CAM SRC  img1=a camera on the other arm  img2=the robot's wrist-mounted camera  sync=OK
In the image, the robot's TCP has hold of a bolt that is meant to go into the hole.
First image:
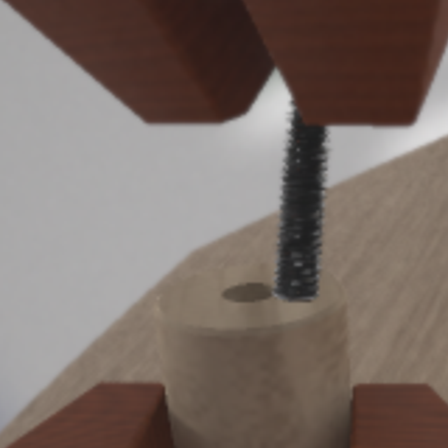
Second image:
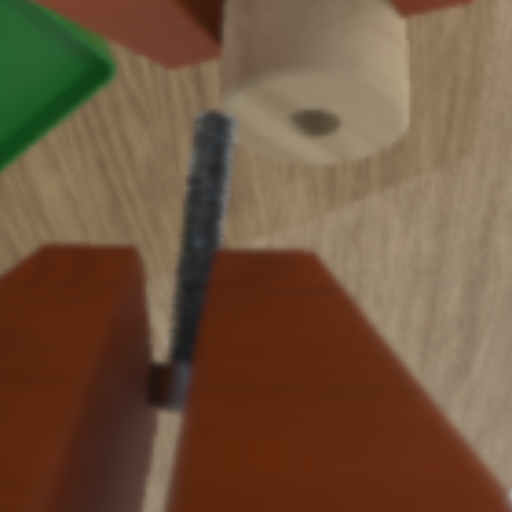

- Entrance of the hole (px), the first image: [249, 292]
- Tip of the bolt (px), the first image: [295, 296]
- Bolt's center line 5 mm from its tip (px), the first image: [301, 217]
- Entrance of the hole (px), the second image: [313, 123]
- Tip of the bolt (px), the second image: [216, 117]
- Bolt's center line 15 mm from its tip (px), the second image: [190, 335]
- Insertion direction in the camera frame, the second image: [0.01, -0.87, 0.50]
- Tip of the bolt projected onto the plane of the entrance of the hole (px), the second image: [218, 89]
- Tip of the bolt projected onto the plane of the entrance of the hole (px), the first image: [297, 329]

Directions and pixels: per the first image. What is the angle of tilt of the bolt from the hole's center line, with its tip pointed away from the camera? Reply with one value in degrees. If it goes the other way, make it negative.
-4

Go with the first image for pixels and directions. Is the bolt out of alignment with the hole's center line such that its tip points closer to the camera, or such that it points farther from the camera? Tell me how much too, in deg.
Closer, 4°

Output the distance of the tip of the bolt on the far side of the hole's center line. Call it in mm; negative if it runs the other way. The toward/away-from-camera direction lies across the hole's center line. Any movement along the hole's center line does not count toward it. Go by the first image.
-7.5

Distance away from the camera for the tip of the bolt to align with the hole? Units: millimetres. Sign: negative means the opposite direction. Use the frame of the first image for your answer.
7.5

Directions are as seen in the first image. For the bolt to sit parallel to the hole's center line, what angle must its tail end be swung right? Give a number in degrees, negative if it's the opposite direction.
-7

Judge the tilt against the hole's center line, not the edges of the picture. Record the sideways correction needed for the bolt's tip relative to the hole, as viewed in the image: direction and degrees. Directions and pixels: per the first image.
Right, 7°

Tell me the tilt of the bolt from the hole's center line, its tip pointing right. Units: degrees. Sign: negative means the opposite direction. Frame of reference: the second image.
3
